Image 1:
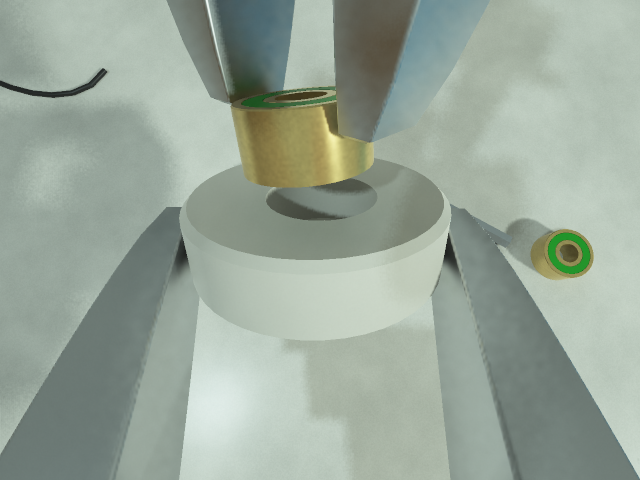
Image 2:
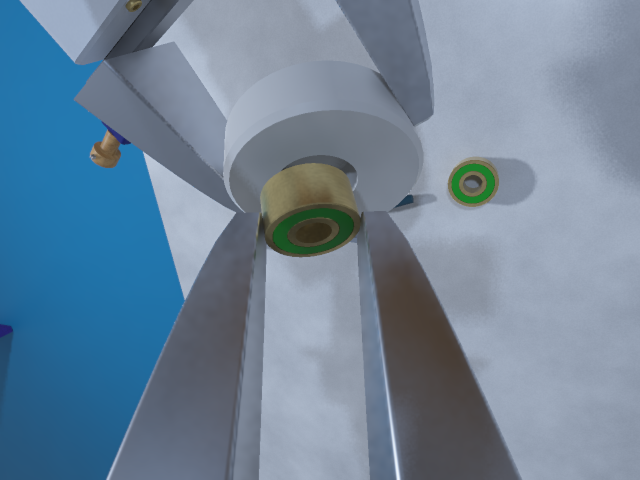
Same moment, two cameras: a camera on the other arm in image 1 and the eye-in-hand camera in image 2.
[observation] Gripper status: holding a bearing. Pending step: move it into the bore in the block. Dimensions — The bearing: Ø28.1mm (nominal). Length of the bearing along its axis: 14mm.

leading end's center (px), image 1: (308, 164)
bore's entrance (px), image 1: (321, 195)
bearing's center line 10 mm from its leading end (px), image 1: (303, 116)
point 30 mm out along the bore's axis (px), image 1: (319, 66)
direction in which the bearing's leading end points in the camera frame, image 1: [0.09, 0.87, 0.48]
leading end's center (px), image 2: (306, 195)
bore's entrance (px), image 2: (317, 183)
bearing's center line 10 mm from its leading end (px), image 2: (311, 222)
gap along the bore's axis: 11.9 mm
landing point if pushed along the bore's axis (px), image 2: (303, 165)
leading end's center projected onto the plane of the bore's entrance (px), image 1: (310, 213)

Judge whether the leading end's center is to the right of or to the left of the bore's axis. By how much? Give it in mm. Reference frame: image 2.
3.9 mm left

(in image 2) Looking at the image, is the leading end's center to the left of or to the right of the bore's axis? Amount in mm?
3.9 mm left

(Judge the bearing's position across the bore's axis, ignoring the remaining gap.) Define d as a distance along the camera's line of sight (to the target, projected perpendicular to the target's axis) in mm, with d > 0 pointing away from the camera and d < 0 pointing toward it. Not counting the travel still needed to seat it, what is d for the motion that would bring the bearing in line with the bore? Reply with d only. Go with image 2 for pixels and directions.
10.0

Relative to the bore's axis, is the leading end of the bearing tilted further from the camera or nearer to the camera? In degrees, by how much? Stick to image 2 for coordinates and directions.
1° further

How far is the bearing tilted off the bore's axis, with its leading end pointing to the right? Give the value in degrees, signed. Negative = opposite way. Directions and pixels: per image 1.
4

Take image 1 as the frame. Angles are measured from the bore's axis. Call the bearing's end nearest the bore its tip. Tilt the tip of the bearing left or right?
Left
